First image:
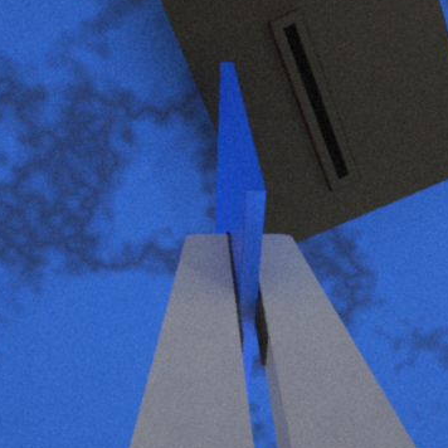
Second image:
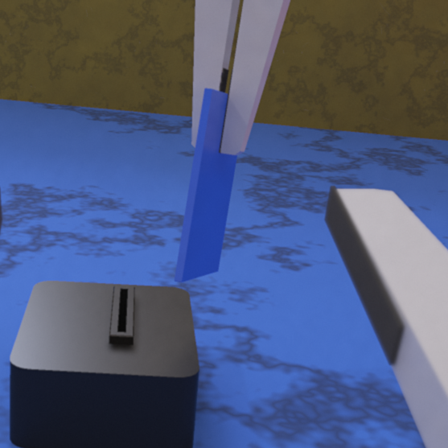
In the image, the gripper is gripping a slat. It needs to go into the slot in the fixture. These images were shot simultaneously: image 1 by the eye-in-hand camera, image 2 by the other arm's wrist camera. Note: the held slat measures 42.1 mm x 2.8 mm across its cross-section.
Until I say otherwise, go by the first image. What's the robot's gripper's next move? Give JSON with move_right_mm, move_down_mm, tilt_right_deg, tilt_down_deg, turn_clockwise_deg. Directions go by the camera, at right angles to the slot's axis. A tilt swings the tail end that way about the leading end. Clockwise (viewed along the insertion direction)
{"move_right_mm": 25.7, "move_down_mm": -9.3, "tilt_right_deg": 1, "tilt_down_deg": -12, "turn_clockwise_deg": -24}
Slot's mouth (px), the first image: (317, 104)
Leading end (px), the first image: (223, 150)
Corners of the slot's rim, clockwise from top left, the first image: (282, 28), (294, 22), (349, 174), (338, 179)
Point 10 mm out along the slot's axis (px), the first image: (325, 108)
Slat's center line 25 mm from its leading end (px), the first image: (229, 194)
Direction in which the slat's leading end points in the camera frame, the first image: [0.00, -0.54, 0.84]
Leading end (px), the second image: (197, 276)
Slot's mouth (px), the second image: (123, 309)
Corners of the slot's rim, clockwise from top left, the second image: (120, 288), (128, 288), (126, 332), (117, 332)
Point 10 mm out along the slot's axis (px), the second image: (124, 284)
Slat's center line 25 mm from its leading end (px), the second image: (208, 210)
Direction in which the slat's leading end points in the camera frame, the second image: [-0.14, 0.98, 0.14]
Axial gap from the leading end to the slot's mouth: 15.9 mm
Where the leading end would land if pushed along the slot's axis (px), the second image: (194, 314)
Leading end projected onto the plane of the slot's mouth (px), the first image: (219, 140)
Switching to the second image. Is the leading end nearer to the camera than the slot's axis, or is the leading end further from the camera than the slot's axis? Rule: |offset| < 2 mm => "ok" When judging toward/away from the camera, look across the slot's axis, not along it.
ok
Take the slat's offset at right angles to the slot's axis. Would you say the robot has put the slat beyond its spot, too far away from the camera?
No
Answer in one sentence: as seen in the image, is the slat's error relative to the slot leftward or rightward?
Its error is rightward.
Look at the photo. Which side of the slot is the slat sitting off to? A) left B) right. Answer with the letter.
B
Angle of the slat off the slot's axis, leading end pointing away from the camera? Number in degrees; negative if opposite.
-11.3
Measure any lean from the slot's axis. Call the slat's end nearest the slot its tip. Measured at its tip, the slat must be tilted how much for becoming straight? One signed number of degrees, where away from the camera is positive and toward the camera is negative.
+11.3°
